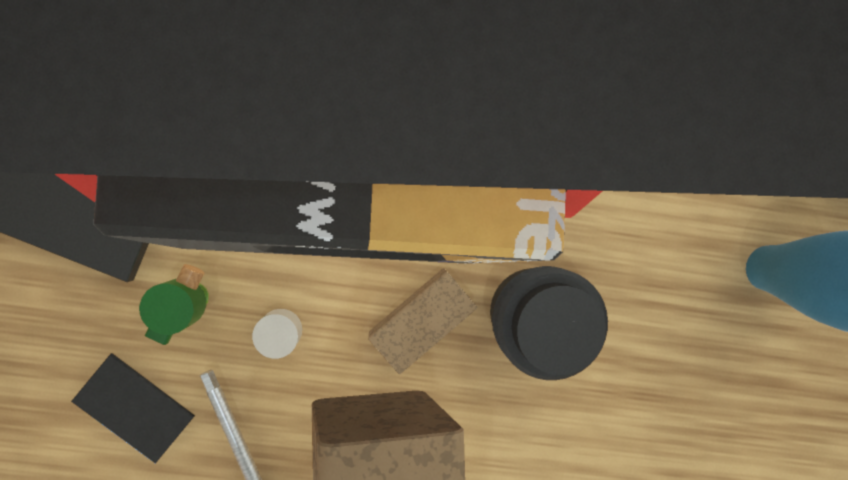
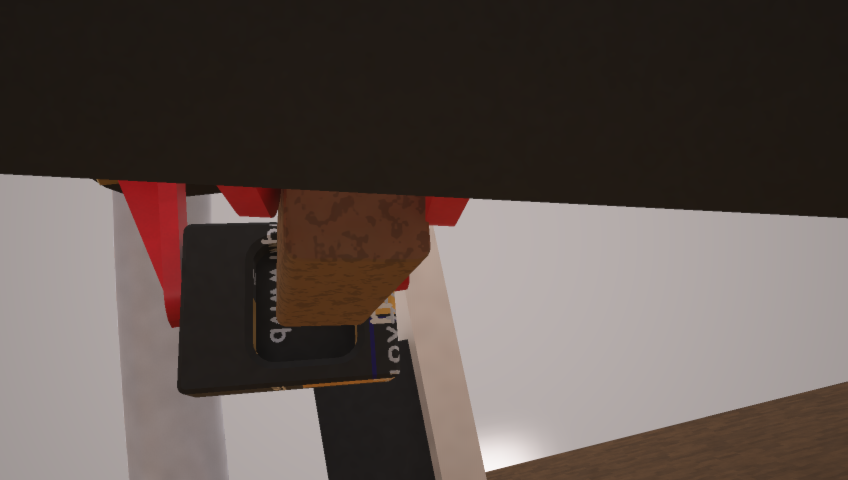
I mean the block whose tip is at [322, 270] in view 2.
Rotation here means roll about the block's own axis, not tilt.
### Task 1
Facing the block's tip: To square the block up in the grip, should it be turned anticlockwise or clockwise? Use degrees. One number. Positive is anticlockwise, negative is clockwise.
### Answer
4.9
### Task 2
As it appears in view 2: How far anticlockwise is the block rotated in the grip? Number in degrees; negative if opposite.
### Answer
4.9
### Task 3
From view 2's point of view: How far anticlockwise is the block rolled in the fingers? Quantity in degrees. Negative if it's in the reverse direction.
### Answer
4.9
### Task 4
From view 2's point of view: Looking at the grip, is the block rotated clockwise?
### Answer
no
